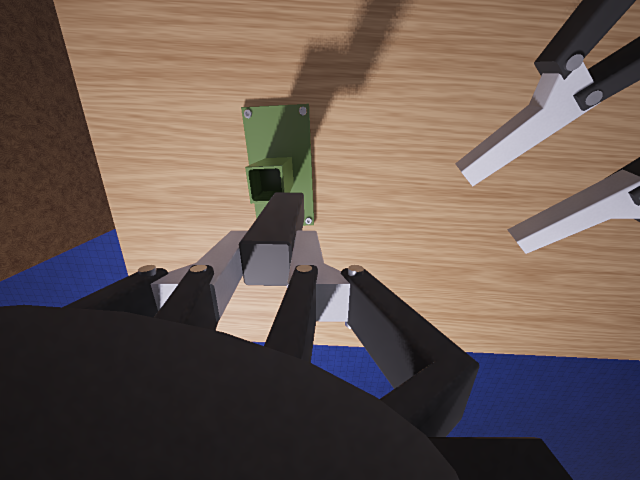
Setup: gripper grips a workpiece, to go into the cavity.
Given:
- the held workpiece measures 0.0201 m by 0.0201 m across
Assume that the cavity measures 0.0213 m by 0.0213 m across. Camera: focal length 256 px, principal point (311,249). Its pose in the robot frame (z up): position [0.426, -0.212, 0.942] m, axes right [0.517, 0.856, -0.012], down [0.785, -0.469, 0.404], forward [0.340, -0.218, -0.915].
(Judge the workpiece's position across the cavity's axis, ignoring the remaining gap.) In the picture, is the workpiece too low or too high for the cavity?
It's too low in the picture.
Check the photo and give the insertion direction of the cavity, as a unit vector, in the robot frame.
[0.00, 0.00, -1.00]
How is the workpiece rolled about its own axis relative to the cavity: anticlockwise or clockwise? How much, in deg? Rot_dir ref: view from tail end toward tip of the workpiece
3° clockwise
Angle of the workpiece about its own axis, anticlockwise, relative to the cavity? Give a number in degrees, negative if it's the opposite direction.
-3
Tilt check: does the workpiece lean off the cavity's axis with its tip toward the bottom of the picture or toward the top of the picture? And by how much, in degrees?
2° up
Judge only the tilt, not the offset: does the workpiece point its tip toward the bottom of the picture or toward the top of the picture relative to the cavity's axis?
up
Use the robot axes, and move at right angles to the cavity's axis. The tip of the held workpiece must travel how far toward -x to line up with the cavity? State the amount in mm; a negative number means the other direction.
20.1
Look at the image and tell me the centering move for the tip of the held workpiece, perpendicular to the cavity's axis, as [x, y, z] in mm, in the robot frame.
[-20.1, -6.6, 0.0]
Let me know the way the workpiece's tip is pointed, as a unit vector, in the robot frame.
[-0.01, 0.03, -1.00]
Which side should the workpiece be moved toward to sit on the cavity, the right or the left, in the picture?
left
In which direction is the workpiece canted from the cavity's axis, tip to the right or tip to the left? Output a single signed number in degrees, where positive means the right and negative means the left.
1
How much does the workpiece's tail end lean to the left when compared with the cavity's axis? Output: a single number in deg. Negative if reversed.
1
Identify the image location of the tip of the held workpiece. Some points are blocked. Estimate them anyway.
(289,206)
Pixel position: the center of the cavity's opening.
(265,185)
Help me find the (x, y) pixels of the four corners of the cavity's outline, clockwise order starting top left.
(247,169), (279,168), (282,200), (252,201)
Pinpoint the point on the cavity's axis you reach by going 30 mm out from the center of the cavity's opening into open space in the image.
(256,194)
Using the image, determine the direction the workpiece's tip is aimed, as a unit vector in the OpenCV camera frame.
[0.03, -0.43, 0.90]
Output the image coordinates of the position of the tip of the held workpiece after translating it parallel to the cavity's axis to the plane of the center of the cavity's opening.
(290,205)
